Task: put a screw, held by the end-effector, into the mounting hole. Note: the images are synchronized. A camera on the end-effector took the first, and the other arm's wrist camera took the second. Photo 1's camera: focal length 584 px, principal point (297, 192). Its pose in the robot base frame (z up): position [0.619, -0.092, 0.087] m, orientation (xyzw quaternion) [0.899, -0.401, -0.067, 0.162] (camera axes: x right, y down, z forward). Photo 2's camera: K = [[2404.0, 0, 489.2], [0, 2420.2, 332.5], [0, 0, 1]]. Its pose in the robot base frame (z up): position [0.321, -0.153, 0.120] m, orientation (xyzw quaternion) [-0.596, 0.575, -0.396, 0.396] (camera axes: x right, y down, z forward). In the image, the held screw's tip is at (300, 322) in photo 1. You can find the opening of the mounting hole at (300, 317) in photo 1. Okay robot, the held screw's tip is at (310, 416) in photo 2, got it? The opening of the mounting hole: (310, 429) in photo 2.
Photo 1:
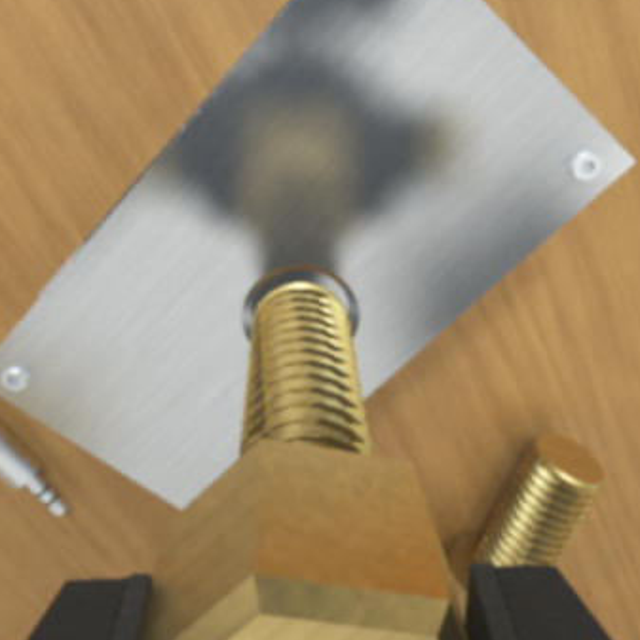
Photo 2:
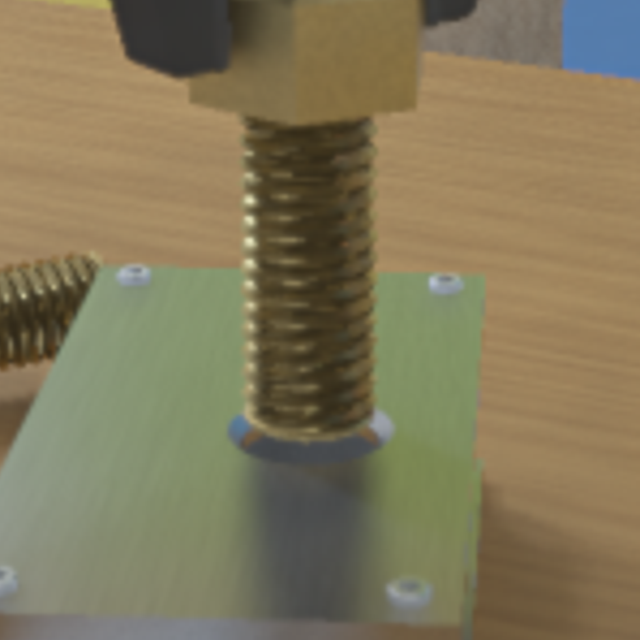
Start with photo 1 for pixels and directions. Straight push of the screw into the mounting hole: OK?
Yes. It's lined up and straight, so guide it straight in.

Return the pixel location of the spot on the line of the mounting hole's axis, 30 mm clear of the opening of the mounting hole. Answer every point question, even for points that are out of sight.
(304, 457)

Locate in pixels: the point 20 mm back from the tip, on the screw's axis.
(303, 408)

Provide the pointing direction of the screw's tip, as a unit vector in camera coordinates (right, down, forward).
[-0.02, -0.35, 0.94]

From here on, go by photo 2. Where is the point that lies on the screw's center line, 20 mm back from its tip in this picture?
(309, 256)

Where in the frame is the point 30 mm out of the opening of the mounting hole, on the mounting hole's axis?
(307, 187)

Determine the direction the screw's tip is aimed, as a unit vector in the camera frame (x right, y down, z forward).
[-0.02, 0.93, 0.37]

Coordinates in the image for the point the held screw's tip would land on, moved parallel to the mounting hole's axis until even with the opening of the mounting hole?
(310, 429)

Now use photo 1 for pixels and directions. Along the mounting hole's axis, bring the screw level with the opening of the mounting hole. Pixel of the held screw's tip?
(300, 317)

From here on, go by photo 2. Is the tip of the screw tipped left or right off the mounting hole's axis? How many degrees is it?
0°
